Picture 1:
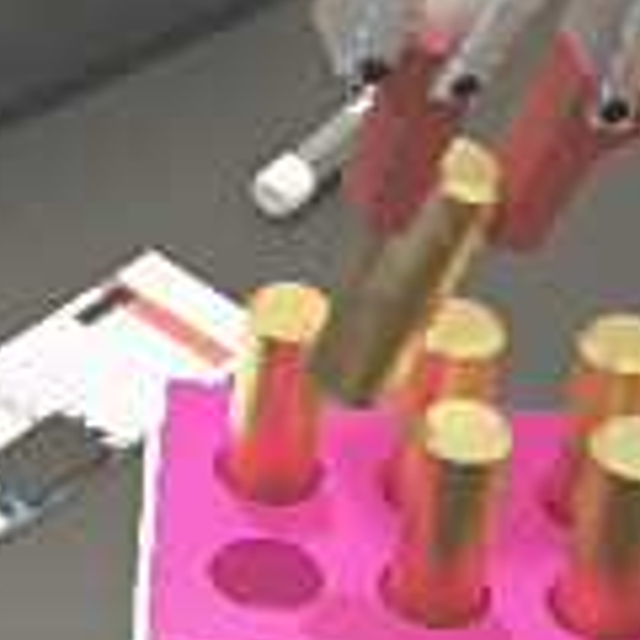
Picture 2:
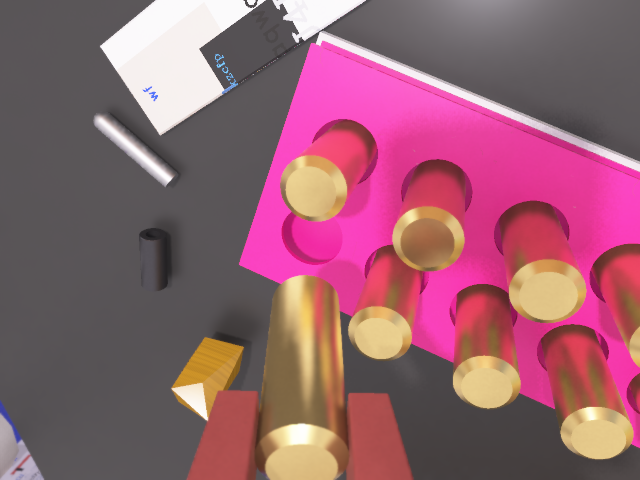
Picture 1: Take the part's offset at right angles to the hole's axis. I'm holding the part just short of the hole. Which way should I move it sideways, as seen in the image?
Left.
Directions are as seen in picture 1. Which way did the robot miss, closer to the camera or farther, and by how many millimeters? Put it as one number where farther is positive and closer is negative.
+4 mm
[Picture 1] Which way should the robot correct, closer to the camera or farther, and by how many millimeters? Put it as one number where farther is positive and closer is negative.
-4 mm
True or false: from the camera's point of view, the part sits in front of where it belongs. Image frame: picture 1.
False
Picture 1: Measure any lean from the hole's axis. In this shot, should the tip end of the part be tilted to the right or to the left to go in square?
It should be tilted to the right.
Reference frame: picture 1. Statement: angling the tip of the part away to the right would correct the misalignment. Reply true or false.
true
